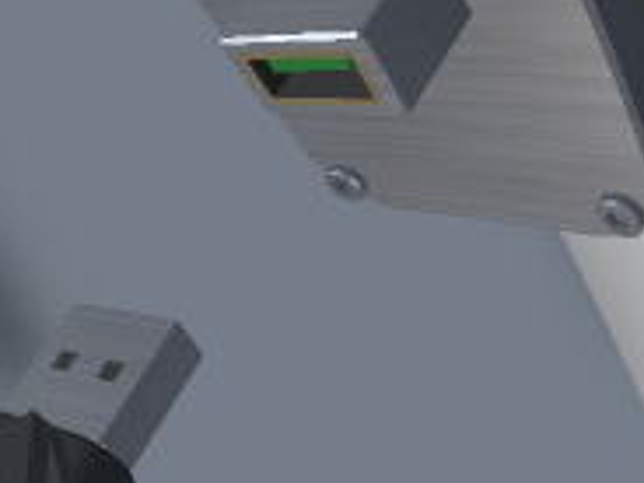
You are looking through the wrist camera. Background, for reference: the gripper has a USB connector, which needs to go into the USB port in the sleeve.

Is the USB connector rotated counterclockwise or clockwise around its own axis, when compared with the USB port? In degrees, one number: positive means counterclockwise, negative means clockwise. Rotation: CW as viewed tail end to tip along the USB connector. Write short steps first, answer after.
Across its tip, its midline runs from (124, 309) to (151, 344)
Matched to the USB port, that would run from (122, 309) to (152, 344)
So it's rolled about 4° clockwise
So: -4
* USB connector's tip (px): (138, 327)
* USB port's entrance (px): (309, 78)
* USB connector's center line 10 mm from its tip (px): (73, 426)
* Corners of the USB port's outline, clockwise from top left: (246, 59), (350, 56), (376, 99), (272, 97)
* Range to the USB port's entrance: 10.8 cm
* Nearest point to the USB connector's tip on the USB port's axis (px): (134, 329)
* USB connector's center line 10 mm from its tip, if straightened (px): (69, 425)
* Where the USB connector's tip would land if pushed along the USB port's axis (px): (313, 75)
